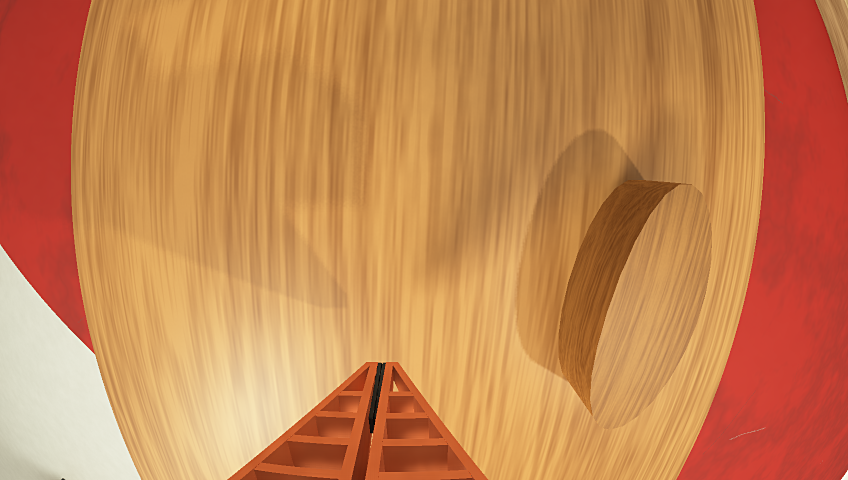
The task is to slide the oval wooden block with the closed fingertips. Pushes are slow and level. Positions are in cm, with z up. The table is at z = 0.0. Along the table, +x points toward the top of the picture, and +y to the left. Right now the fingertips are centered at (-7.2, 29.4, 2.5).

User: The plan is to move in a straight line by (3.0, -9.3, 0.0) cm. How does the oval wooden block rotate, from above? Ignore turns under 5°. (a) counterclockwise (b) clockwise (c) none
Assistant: b

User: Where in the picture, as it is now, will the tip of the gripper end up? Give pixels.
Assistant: (683, 260)

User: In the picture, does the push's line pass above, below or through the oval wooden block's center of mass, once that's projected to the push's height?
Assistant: Above it
